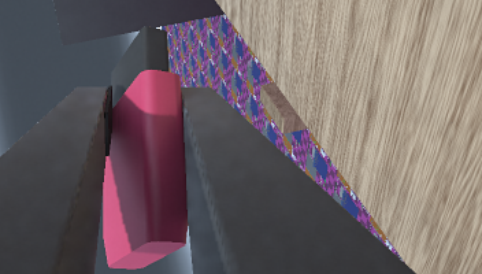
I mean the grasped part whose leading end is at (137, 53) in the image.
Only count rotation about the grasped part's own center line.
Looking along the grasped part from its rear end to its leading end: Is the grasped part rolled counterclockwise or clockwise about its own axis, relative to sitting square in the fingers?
Clockwise
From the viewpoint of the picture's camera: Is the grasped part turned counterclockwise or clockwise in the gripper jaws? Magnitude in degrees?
Clockwise, 22 degrees
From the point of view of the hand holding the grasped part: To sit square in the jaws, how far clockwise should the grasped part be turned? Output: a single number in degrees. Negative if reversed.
-22
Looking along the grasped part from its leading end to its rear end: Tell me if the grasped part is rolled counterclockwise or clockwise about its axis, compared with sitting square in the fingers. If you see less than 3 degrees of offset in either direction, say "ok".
Counterclockwise
